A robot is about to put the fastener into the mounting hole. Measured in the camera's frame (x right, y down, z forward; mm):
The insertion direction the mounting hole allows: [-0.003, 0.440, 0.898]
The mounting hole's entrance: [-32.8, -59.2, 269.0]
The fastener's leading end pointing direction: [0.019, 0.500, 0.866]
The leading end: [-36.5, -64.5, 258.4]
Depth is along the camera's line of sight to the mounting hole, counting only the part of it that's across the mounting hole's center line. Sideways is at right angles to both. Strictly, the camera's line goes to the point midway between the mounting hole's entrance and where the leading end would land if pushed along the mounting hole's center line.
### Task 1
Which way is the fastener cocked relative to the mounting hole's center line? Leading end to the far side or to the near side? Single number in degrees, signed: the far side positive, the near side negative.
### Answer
-4
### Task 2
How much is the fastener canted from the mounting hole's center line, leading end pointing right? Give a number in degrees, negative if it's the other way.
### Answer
1
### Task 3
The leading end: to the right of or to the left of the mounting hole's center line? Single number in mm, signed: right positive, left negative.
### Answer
-3.6
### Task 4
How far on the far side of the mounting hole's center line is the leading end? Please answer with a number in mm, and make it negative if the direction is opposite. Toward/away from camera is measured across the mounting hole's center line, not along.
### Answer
0.8
